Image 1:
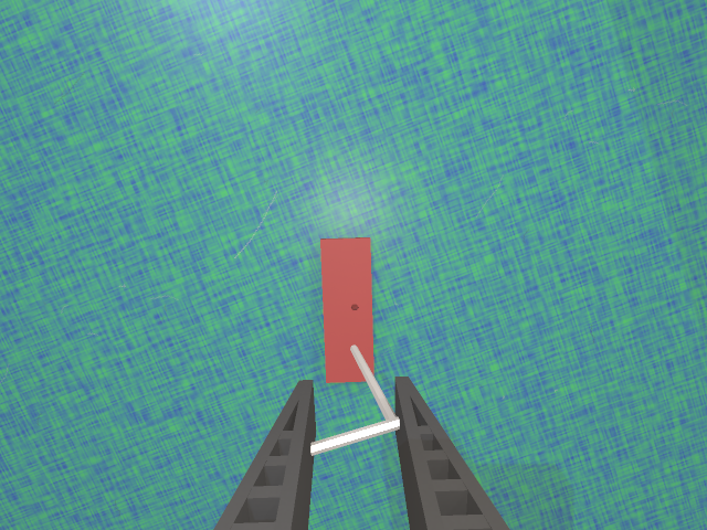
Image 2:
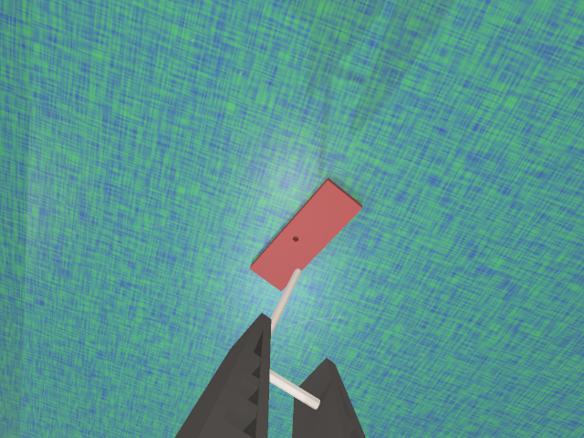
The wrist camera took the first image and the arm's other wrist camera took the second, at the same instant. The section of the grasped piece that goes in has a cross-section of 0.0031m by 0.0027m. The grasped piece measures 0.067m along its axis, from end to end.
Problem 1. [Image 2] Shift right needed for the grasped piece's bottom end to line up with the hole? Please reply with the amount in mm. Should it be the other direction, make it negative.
-4.5

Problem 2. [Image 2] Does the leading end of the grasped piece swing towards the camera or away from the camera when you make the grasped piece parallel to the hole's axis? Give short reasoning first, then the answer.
Leading end at (298, 271)
30 mm back along its center line: (281, 304)
If it were straight, that would be at (290, 311)
The difference has a component of 4.7 px towards the camera
At about 2.07 px/mm, that's 4.7 / 2.07 = 2.3 mm
Its back end leans asin(2.3 / 30) = 4° that way, so its leading end points away from the camera
Final answer: towards

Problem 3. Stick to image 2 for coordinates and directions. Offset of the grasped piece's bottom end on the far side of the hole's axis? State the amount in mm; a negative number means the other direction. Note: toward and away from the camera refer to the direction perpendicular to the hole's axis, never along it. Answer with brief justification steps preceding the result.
Image 2: leading end at (298, 271), hole at (295, 238)
Image 1: leading end at (353, 348), hole at (354, 307)
Let g be the gap along the axis, d the offset away from image 2's camera, and s the offset to the right in image 2
s ≈ 4.5 mm
In image 2 it looks 14.4 mm out along the axis: 0.46 g + 0.89 d - 0.02 s = 14.4
In image 1 it looks 16.5 mm out along the axis: 0.22 g - 0.87 d + 0.43 s = 16.5
Solving: g = 42.9 mm, d = -5.9 mm
Final answer: -5.9

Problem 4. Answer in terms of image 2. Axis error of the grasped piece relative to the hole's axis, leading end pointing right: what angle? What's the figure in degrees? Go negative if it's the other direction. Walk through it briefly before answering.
Leading end at (298, 271)
30 mm back along its center line: (281, 304)
If it were straight, that would be at (290, 311)
The difference has a component of 10.1 px left
At about 2.55 px/mm, that's 10.1 / 2.55 = 4.0 mm
Its back end leans asin(4.0 / 30) = 8° that way, so its leading end points right
Final answer: +8

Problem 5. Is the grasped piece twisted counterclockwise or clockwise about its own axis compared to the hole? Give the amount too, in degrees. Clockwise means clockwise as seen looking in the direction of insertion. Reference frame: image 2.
Unclear from this view: probably between 1 degree counterclockwise and 43 degrees counterclockwise. I'd look again from closer, or from another side.
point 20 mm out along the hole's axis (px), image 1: (355, 317)
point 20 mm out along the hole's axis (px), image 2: (291, 255)
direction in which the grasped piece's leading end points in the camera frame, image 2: [0.23, -0.30, 0.93]
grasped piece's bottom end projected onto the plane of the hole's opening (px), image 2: (305, 231)
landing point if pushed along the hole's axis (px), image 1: (352, 321)
